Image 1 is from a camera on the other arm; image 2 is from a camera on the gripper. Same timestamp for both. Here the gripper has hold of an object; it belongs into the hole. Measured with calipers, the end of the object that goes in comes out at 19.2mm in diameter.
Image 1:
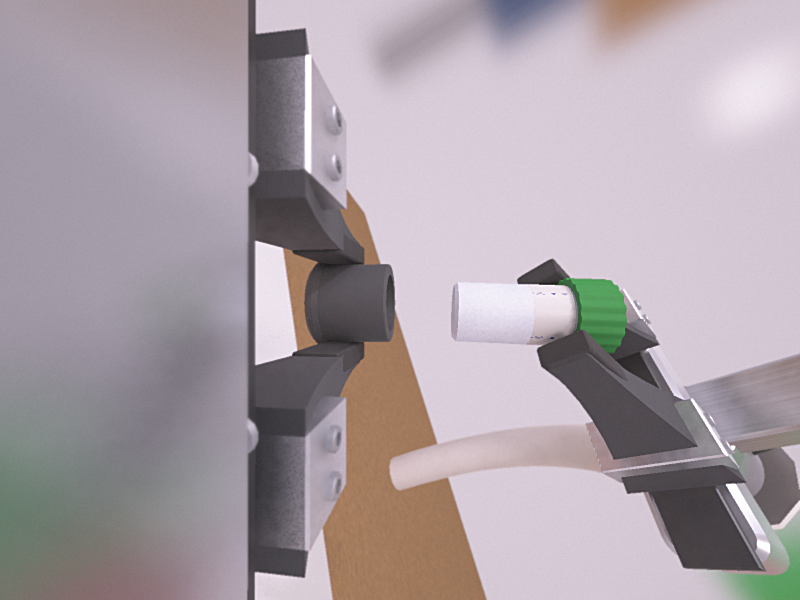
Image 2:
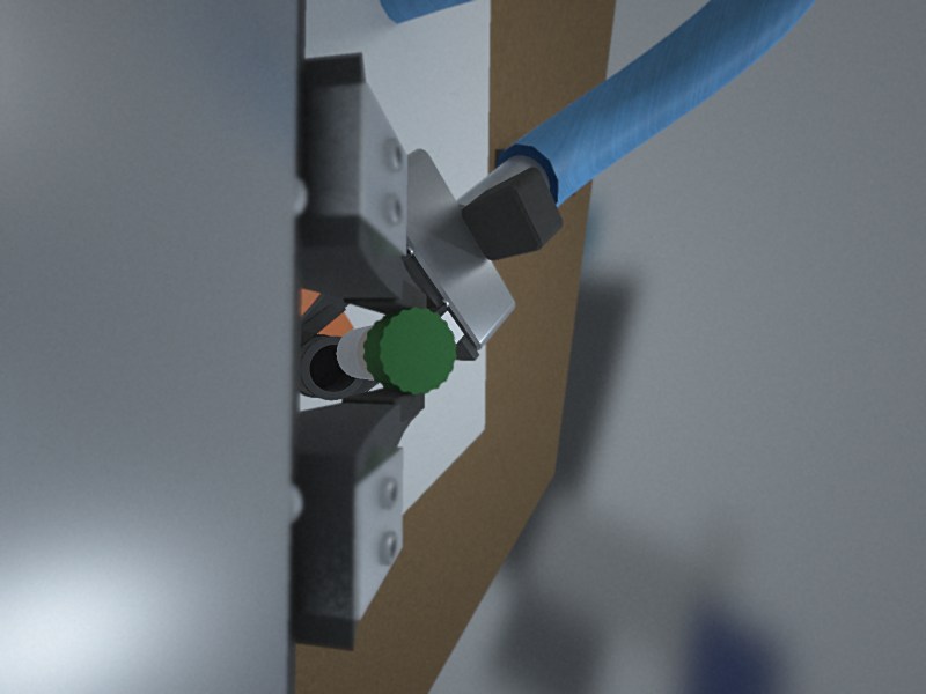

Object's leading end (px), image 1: (452, 311)
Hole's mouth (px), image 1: (390, 303)
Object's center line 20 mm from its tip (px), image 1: (515, 314)
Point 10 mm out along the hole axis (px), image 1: (418, 303)
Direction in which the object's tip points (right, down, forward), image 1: [-1.00, -0.04, 0.09]
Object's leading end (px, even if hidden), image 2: (361, 353)
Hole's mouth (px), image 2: (335, 368)
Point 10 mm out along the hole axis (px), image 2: (342, 369)
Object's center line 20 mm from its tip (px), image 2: (382, 352)
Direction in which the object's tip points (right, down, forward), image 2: [-0.60, 0.02, 0.80]
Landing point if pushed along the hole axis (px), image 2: (342, 352)
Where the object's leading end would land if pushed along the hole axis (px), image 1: (387, 311)

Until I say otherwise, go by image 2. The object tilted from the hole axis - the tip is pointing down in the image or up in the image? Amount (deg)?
1° down

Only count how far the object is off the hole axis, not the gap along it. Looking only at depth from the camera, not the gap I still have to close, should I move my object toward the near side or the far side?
Toward the near side.

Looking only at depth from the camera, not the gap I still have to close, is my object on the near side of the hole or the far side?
It's on the far side.

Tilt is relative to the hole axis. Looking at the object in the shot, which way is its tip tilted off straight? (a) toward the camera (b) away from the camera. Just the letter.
b

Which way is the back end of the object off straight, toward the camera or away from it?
Toward the camera, by 2°.
